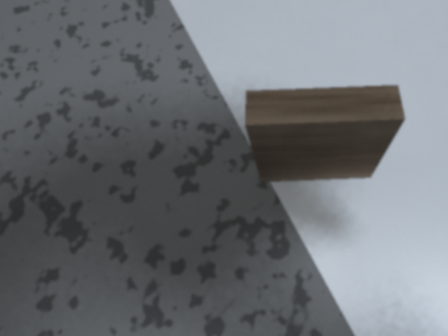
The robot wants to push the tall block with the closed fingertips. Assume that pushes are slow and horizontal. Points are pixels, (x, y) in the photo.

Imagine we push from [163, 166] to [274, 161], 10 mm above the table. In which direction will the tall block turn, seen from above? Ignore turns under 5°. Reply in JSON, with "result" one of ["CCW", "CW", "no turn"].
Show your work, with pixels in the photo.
In the photo, it goes mostly right.
The center of mass is at [318, 141]. Projected to the push's height, it's at [315, 160].
The push's line passes through the center of mass.
Pushing right, through the center of mass, slides it with almost no turn.
Answer: {"result": "no turn"}
